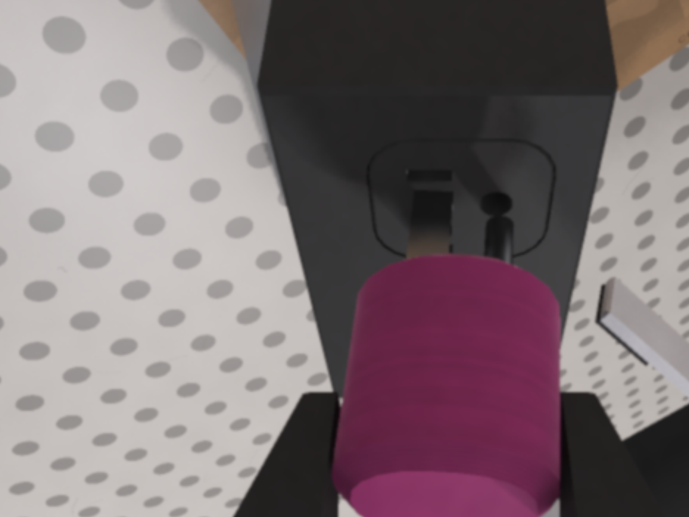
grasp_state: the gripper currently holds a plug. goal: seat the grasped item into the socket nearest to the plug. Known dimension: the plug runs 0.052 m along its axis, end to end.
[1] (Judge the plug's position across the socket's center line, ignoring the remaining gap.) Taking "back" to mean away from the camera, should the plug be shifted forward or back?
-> forward
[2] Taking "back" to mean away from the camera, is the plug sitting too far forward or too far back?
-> too far back
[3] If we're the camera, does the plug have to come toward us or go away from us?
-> toward us
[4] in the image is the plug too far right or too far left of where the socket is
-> too far right
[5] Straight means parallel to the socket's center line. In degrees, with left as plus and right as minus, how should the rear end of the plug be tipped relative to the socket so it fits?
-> -4°
